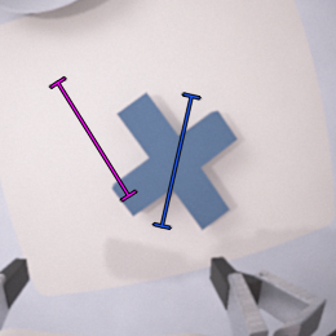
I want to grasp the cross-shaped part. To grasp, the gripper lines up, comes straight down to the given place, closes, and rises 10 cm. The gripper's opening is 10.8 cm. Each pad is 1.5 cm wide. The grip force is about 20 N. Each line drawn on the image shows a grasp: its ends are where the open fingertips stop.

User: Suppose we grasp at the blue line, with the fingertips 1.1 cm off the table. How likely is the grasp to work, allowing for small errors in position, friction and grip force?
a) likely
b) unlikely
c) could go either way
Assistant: a
